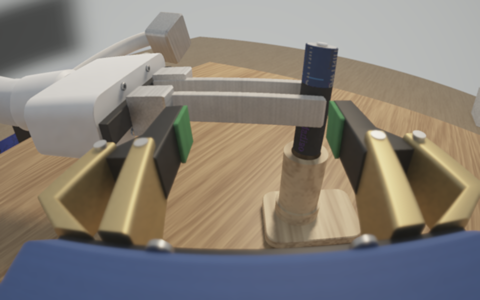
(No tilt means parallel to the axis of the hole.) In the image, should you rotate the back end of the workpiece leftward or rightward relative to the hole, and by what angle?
Leftward, 2°
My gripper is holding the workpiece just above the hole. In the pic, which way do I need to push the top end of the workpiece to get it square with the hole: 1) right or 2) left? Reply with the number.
2
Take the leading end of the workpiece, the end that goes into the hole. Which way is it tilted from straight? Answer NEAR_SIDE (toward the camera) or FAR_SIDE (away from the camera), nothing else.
NEAR_SIDE
